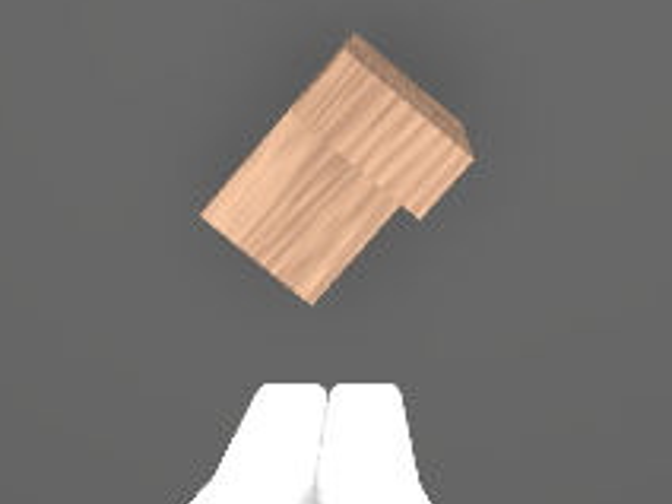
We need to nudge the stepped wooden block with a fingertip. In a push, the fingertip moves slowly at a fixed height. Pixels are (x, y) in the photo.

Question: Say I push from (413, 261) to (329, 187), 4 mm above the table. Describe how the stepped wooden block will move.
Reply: It slides, and turns clockwise by about 35° (seen from above).
